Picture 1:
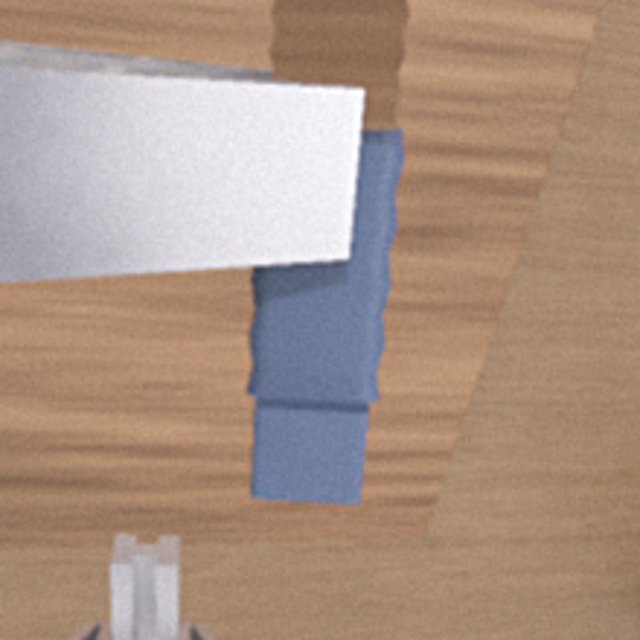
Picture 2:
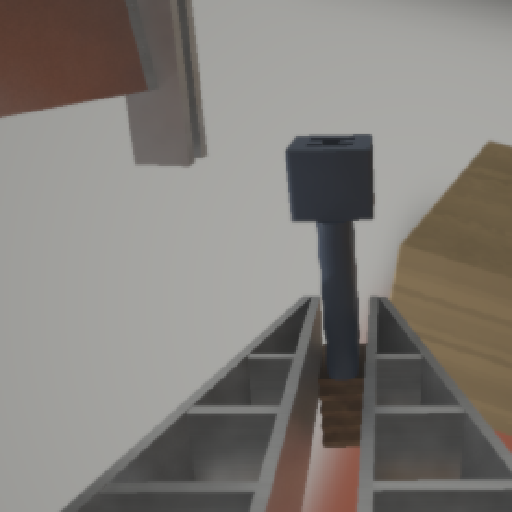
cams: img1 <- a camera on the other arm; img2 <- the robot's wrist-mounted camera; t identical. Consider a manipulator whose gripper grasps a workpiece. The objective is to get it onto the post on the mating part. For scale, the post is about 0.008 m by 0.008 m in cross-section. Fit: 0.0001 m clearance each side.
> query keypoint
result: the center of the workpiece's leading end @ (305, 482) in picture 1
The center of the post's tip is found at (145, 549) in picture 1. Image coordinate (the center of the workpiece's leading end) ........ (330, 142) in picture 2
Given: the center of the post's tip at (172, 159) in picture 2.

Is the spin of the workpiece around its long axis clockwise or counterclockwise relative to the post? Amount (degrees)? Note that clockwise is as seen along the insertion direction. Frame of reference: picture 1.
clockwise, 5°
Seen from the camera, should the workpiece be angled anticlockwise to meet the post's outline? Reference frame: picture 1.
Yes
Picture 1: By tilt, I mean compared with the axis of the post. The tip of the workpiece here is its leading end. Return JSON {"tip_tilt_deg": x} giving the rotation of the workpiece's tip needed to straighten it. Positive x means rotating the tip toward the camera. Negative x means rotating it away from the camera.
{"tip_tilt_deg": -2}
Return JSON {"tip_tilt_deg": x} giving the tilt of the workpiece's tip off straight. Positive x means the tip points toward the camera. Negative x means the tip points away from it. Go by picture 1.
{"tip_tilt_deg": 2}
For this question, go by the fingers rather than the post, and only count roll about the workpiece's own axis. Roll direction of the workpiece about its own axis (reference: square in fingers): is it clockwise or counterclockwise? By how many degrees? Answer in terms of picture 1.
0°
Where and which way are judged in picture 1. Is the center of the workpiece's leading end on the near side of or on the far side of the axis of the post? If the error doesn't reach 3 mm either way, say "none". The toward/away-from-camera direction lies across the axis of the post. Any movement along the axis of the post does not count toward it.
far side
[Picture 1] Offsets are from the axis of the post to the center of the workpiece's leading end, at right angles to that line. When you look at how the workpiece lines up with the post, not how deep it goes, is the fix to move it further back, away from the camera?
No
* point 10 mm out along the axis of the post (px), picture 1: (145, 474)
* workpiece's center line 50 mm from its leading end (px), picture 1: (335, 75)
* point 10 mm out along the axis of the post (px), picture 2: (180, 222)
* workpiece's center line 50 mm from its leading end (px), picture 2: (346, 381)
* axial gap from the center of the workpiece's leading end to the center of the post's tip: 0 mm
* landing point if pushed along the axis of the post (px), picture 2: (330, 139)
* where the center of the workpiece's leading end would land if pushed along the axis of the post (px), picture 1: (305, 485)
